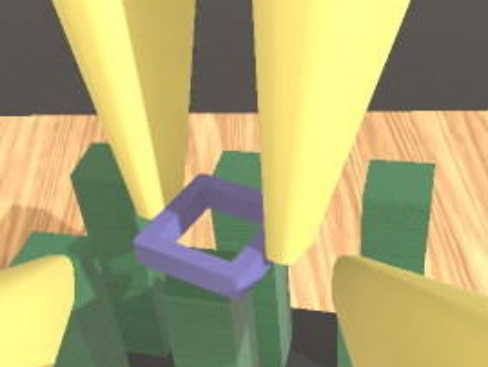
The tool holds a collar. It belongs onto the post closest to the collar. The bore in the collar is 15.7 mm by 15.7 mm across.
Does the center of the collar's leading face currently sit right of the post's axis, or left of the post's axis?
Right
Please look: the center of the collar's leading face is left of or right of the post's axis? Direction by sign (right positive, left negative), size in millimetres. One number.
4
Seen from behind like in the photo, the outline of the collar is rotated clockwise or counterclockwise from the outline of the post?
clockwise
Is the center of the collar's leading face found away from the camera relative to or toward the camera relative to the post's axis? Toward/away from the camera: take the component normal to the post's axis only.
Toward
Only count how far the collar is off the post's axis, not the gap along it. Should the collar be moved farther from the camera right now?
Yes
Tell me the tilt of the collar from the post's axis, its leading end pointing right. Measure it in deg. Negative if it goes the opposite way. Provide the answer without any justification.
0
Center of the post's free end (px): (203, 273)
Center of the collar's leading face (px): (220, 244)
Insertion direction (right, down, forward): [0.12, 0.73, 0.67]
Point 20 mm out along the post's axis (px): (189, 189)
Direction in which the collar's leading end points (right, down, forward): [0.12, 0.73, 0.67]
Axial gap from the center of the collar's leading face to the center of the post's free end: 8 mm
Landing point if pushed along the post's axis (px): (225, 274)
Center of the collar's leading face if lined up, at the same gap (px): (198, 242)
